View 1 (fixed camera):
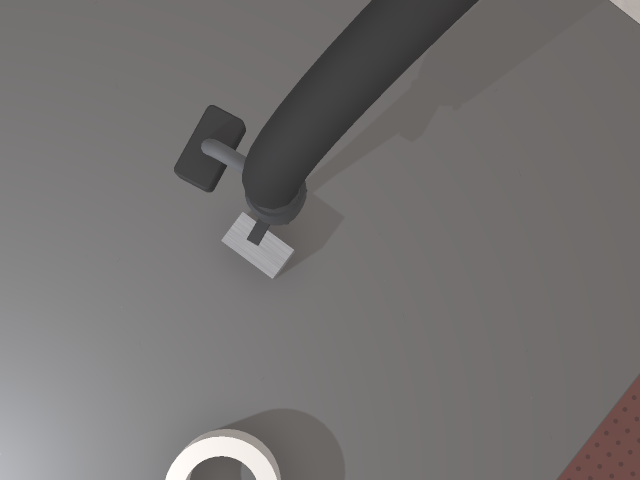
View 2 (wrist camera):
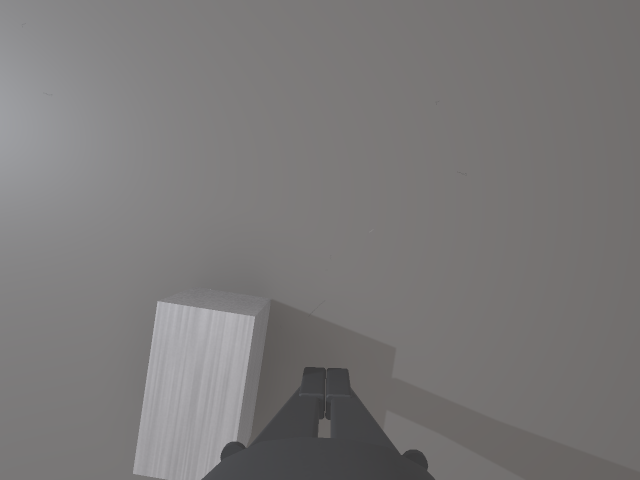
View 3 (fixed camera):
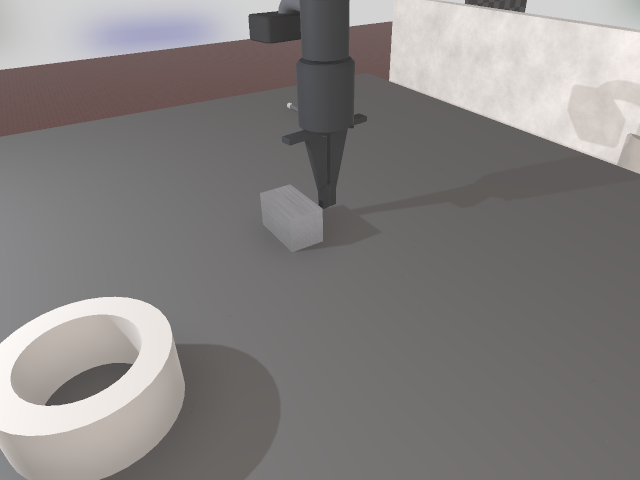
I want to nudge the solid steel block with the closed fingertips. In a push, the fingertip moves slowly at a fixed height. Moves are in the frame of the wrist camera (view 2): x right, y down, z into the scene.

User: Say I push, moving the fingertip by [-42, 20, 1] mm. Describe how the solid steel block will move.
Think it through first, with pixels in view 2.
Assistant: The push goes from [326, 378] to [227, 424].
In view 2, it goes mostly left.
The center of mass is at [209, 376]. Projected to the push's height, it's at [212, 373].
The push's line passes below the center of mass.
Pushing left, below the center of mass, turns it clockwise.
Answer: It slides, and turns clockwise by about 30° (seen from above).

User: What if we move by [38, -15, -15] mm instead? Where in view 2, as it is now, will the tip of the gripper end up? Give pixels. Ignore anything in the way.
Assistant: [426, 353]
